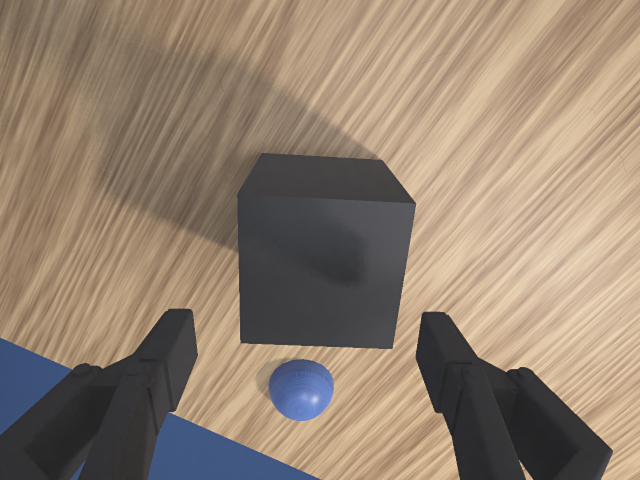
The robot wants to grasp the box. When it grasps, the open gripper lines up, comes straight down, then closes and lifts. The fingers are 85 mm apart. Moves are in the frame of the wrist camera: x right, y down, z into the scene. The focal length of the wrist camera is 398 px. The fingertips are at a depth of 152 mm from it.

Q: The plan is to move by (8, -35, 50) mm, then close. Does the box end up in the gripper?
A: Yes.
